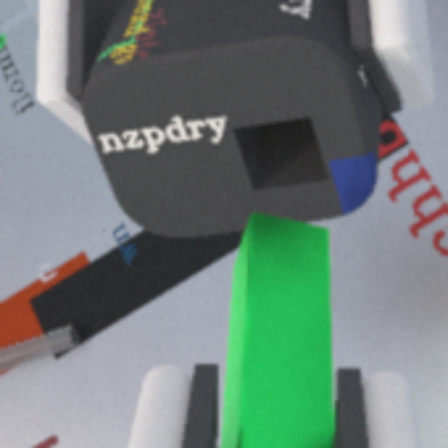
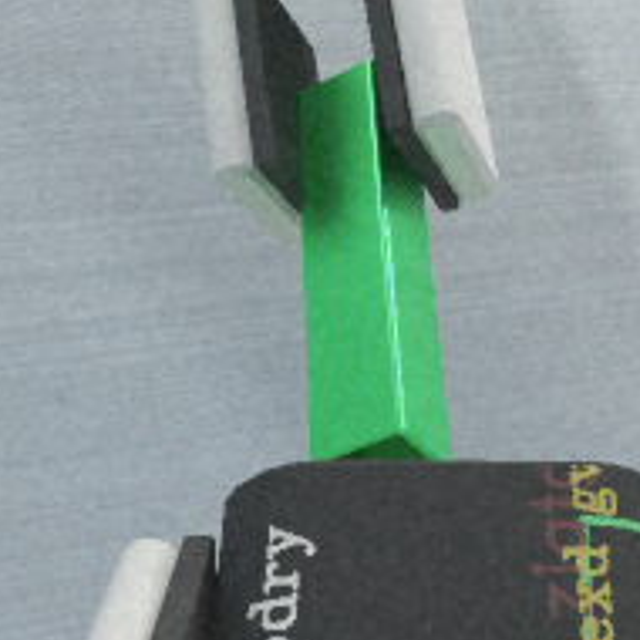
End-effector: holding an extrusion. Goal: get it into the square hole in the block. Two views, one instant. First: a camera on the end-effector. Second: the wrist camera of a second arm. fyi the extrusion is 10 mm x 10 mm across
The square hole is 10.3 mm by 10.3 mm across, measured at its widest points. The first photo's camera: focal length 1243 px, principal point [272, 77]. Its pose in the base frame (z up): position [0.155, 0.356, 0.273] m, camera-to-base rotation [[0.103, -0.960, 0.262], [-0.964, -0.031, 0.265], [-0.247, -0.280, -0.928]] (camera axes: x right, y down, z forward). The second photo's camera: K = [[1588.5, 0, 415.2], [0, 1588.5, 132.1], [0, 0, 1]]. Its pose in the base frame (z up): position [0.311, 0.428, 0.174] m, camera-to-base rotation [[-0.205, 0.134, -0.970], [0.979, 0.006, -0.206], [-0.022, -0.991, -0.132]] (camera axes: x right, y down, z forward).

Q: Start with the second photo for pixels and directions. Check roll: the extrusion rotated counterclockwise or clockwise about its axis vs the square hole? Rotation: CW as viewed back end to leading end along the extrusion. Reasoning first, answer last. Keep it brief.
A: Across its leading end, its midline runs from [336, 485] to [430, 450]
Matched to the square hole, that would run from [328, 472] to [437, 463]
So it's rolled about 29° clockwise
Final answer: Clockwise
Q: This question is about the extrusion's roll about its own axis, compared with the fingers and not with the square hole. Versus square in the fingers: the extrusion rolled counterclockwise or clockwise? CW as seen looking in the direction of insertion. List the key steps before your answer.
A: Across its leading end, its midline runs from [336, 485] to [430, 450]
Square in the fingers, that would run from [331, 479] to [435, 456]
So it's rolled about 13° clockwise
Final answer: Clockwise
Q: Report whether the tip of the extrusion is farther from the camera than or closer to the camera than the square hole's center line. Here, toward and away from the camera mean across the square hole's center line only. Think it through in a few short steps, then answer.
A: The second photo: leading end at [382, 468], square hole at [374, 561]
The first photo: leading end at [280, 250], square hole at [281, 154]
Let g be the gap along the axis, d the offset away from the second photo's camera, and s the offset to the right in the second photo
s ≈ 0.5 mm
In the second photo it looks 8.3 mm out along the axis: 0.89 g - 0.46 d = 8.3
In the first photo it looks 11.7 mm out along the axis: 0.61 g + 0.72 d + 0.34 s = 11.7
Solving: g = 12.2 mm, d = 5.6 mm
Final answer: Farther
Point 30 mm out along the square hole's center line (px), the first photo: [253, 319]
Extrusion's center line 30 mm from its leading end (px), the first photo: [276, 439]
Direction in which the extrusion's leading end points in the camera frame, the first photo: [0.02, -0.53, 0.84]
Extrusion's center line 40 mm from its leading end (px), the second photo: [359, 145]
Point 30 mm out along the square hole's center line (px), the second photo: [383, 275]
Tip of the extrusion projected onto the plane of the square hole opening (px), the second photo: [379, 593]
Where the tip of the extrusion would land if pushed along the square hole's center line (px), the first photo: [290, 188]
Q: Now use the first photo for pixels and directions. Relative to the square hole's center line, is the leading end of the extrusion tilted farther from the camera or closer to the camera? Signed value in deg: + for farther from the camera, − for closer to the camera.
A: 2
